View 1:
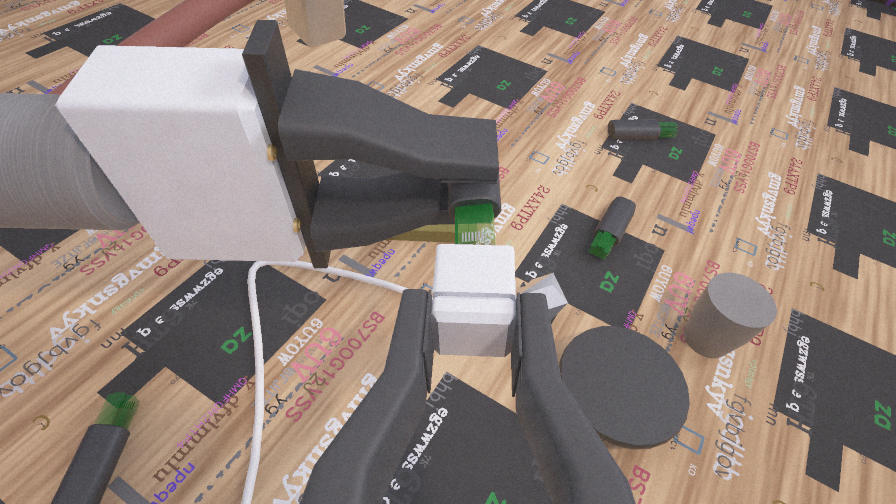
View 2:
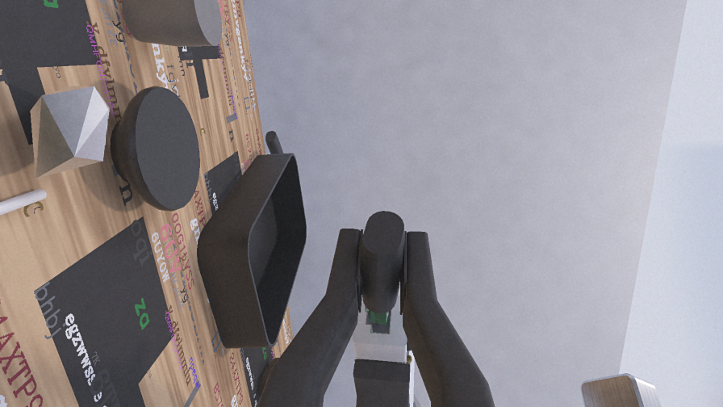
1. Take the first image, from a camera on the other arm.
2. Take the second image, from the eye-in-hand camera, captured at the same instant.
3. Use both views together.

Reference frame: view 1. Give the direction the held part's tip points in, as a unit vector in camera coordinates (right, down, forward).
[-0.01, 0.80, -0.59]

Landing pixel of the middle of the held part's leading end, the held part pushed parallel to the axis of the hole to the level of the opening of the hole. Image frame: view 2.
[381, 318]

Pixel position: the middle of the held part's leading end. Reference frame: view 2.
[380, 309]

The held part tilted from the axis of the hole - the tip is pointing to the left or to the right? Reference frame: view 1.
Right

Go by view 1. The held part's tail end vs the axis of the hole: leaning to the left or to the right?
Left

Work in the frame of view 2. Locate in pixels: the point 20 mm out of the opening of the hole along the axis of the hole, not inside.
[379, 293]

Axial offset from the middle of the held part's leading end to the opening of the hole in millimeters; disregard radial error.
7.3 mm

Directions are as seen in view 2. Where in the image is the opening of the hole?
[381, 318]

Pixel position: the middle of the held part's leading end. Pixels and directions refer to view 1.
[475, 249]

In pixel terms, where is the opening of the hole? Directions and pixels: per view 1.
[474, 268]

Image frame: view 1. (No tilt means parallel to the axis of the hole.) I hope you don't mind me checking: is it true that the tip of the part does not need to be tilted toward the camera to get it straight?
No

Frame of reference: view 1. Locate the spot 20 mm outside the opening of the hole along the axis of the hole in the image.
[476, 218]

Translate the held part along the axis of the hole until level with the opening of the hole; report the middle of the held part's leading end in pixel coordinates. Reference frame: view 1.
[475, 268]

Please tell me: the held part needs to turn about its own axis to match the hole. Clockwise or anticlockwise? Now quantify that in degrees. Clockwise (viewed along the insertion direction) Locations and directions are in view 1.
8° anticlockwise

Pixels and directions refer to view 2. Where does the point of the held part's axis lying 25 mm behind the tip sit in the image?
[381, 278]

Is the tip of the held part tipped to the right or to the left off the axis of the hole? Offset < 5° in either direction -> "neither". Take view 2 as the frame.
neither

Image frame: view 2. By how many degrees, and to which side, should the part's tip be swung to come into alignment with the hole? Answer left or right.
3 degrees, right
